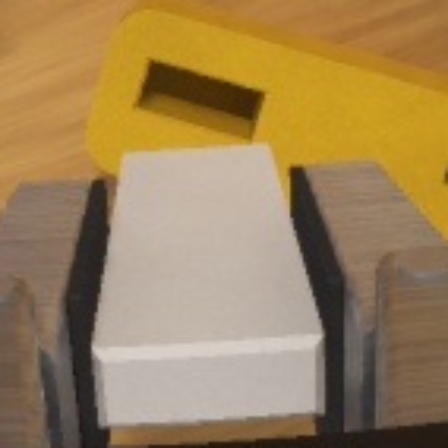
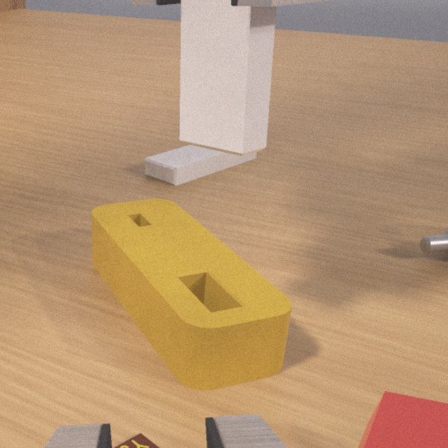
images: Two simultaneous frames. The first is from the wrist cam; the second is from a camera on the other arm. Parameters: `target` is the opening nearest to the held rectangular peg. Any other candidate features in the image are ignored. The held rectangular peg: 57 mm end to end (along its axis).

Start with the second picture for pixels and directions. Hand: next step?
Tilt the held rectangular peg's tail end 3° to the right and 3° nearer to the camera, pivoting on its tip. Twist it 20° clockwise, as seen from its tail end. Shift the held rectangular peg 1.6 mm nearer to the camera. Then push it straight in.
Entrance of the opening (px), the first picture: (201, 101)
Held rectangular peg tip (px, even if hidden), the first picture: (197, 174)
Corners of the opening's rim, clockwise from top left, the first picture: (150, 60), (266, 94), (251, 142), (136, 108)
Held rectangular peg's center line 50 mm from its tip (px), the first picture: (207, 348)
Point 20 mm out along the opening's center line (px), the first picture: (194, 134)
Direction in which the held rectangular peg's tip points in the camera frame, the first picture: [0.05, -0.15, 0.99]
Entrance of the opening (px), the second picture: (209, 289)
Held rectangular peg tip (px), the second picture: (221, 147)
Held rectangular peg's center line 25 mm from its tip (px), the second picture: (226, 25)
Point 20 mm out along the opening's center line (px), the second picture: (215, 214)
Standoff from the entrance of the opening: 35.4 mm
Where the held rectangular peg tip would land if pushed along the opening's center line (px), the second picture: (209, 286)
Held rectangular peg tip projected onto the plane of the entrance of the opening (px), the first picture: (208, 108)

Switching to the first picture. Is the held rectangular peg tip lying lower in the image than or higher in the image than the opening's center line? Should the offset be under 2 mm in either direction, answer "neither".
neither

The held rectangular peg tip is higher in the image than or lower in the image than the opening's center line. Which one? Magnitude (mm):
Lower, 1.1 mm

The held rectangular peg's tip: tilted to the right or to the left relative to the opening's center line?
Left

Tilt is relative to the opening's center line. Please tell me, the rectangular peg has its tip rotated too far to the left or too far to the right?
Too far to the left.
